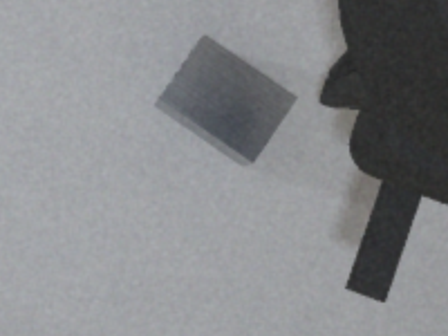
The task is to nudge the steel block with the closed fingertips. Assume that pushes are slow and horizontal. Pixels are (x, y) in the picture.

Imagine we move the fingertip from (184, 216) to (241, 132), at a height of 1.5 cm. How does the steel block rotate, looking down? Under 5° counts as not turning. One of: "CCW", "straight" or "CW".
CCW
